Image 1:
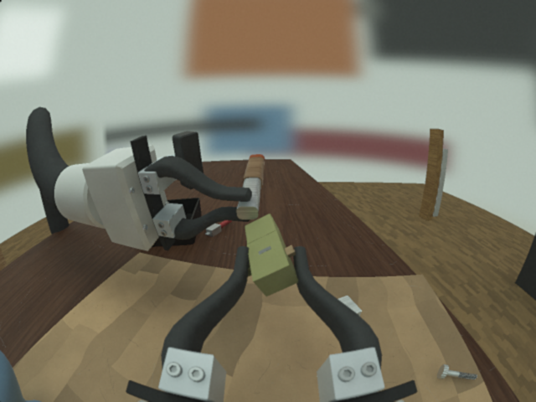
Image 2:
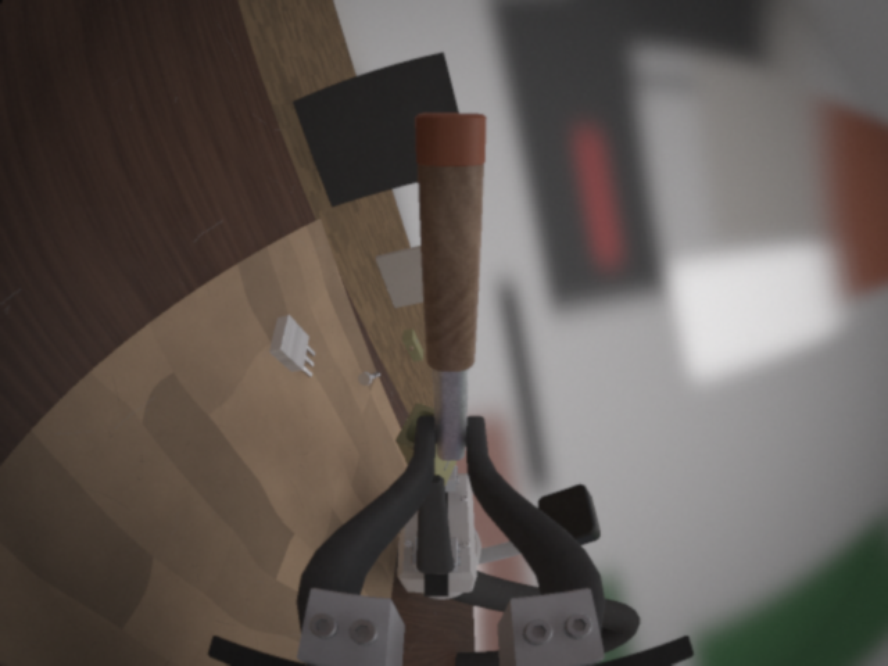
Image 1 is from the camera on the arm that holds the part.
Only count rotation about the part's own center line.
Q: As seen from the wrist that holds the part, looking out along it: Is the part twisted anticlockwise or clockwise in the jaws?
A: Anticlockwise
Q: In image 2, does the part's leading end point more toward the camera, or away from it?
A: Toward
